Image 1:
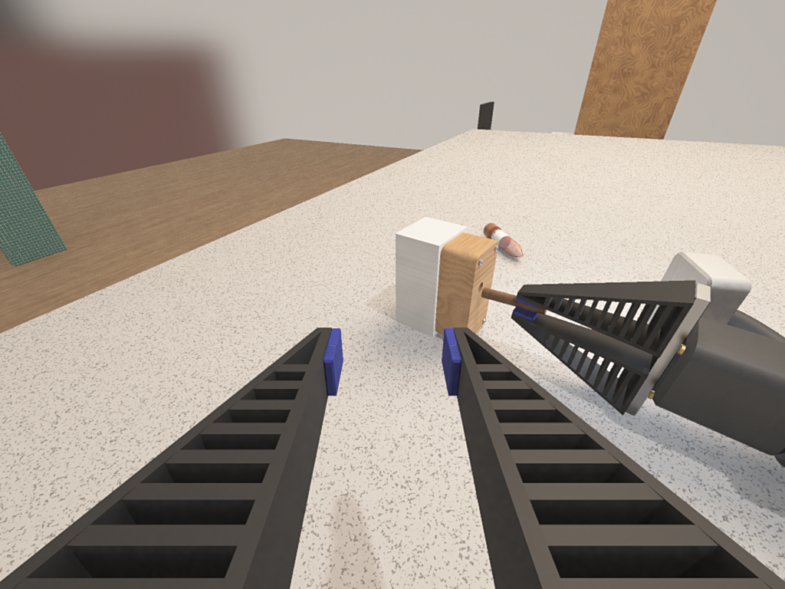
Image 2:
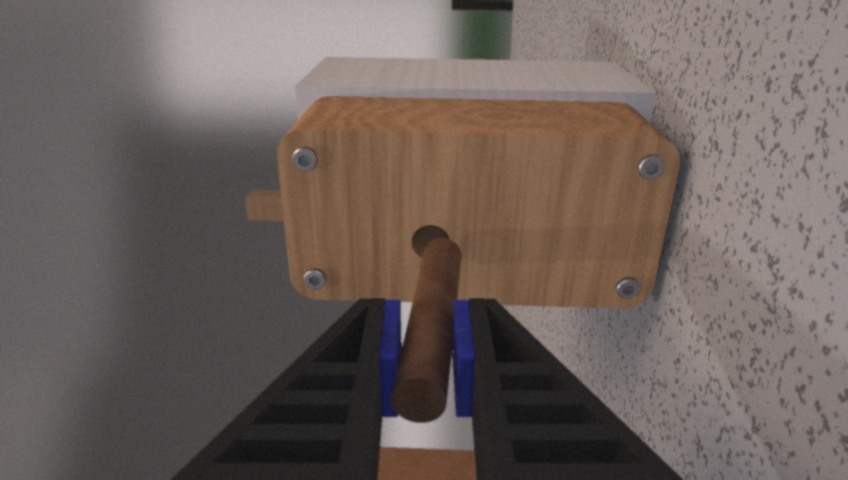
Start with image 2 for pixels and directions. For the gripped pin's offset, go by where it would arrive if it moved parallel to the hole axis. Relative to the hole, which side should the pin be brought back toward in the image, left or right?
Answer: Left
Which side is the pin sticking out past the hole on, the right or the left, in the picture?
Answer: right
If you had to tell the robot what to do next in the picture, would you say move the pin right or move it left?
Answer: I'd say move it left.
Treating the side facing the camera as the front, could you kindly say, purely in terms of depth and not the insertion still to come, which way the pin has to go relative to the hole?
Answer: Toward the front
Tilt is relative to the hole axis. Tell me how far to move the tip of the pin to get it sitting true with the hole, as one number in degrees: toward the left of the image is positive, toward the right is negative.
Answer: 4°
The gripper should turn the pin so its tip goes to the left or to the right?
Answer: So the tip goes to the left.
